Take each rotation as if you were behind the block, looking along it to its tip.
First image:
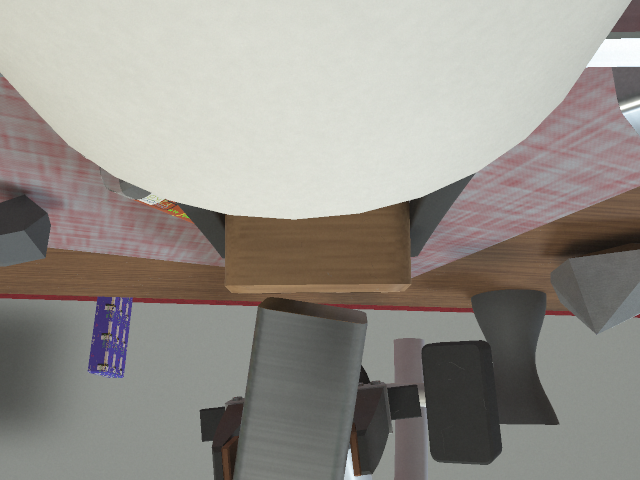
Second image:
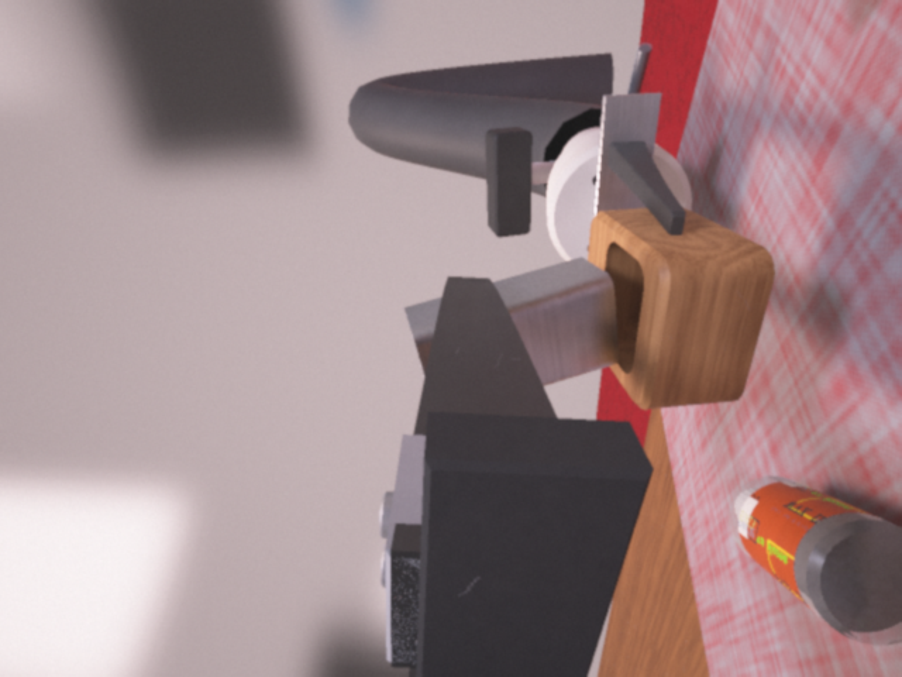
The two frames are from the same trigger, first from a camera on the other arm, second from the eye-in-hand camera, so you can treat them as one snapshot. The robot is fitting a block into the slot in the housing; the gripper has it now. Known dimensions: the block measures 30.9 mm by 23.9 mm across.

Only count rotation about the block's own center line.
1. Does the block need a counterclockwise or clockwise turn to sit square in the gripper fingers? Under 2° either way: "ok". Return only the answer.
clockwise
